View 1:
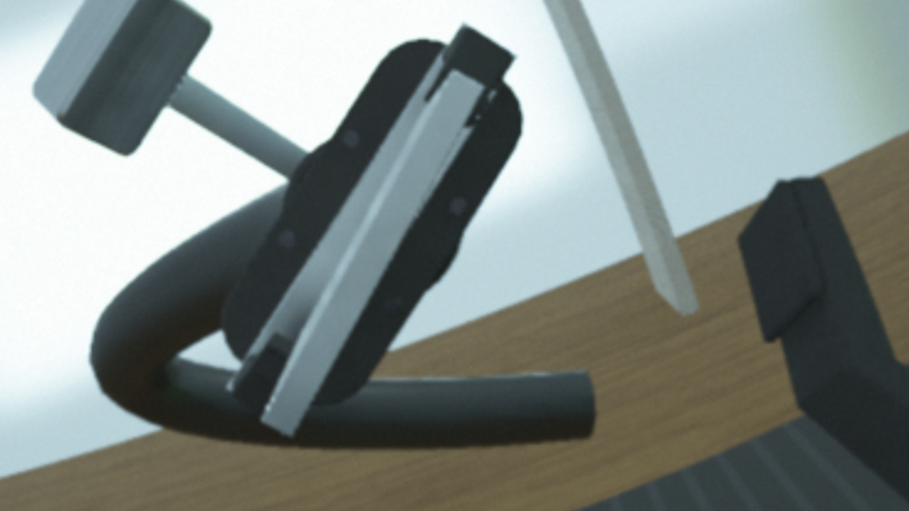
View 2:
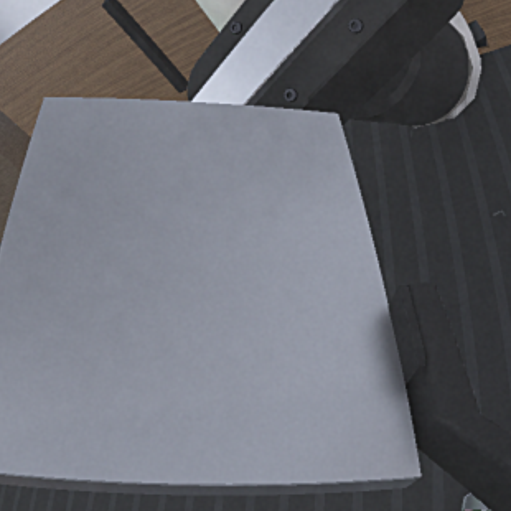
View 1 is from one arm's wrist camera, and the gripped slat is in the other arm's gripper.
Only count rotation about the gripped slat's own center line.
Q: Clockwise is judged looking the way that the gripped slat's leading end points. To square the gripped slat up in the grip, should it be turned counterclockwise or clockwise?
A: Counterclockwise
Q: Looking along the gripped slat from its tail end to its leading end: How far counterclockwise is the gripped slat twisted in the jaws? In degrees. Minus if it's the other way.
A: -4
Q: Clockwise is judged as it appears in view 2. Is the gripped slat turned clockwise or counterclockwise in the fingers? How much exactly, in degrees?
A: Clockwise, 4°
